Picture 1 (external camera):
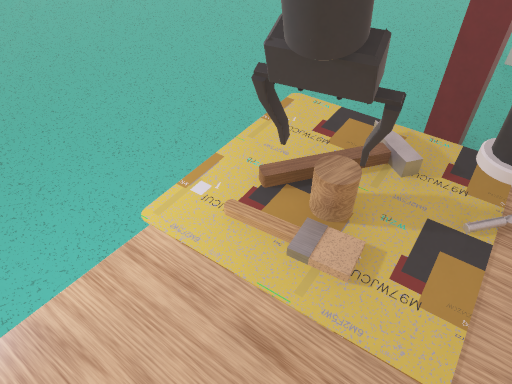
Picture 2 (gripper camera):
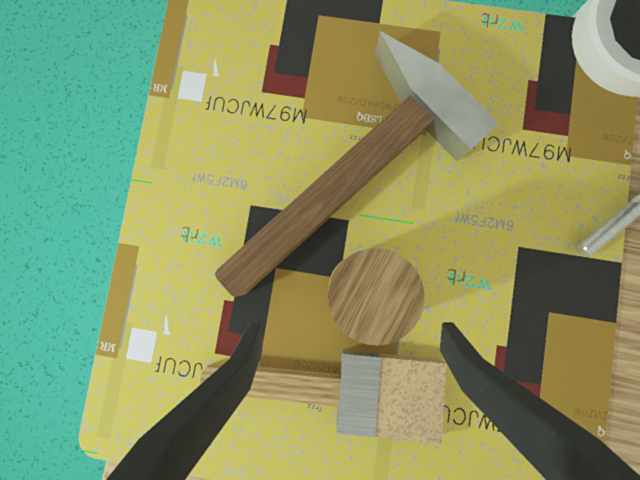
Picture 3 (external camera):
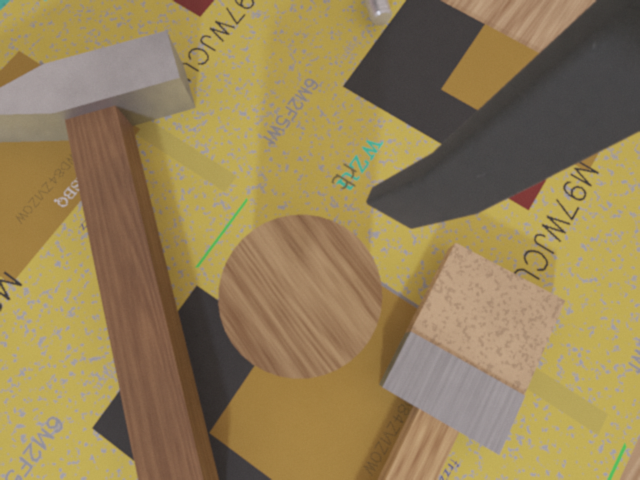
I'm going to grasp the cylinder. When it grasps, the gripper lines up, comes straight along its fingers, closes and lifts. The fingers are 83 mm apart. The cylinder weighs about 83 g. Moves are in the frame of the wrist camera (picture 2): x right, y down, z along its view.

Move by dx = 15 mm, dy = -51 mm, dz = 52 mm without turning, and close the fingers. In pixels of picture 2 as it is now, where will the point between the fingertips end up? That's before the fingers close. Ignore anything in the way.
[367, 230]

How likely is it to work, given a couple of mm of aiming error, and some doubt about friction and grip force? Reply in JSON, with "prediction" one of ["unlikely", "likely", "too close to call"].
{"prediction": "unlikely"}

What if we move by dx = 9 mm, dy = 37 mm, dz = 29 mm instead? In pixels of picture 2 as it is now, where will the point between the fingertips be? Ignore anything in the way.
[362, 390]

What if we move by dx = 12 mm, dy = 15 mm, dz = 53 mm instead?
[362, 337]

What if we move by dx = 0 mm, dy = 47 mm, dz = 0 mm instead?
[350, 438]

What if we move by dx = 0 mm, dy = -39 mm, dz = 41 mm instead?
[344, 251]
